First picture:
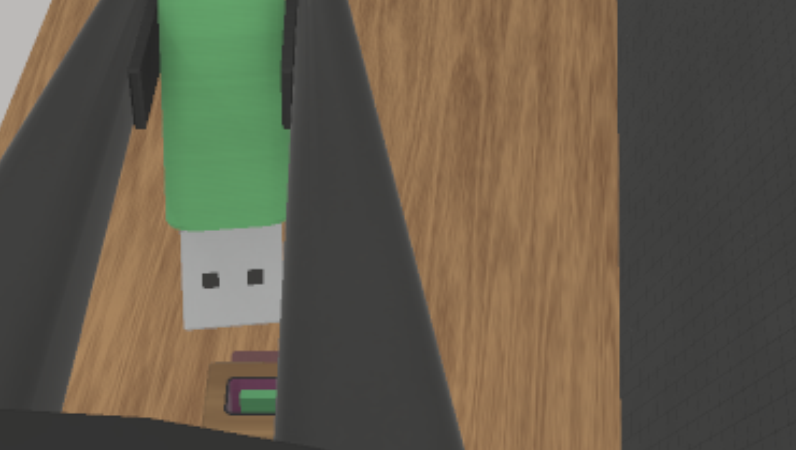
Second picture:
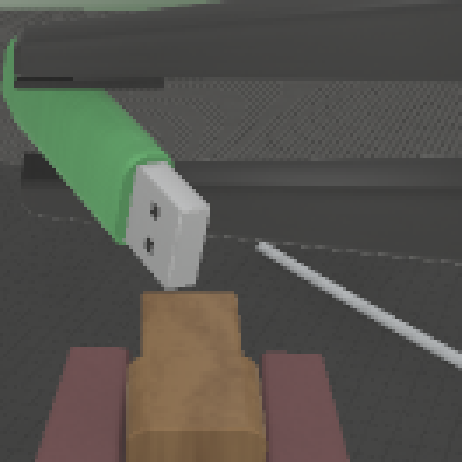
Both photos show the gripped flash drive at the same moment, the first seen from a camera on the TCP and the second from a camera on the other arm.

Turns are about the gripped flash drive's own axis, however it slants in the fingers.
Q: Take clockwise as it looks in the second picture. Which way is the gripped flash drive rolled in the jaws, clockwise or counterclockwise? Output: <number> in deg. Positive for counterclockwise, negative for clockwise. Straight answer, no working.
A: -9

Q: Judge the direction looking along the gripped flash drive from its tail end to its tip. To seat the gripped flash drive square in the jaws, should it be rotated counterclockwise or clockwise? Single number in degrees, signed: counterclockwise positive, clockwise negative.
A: -9
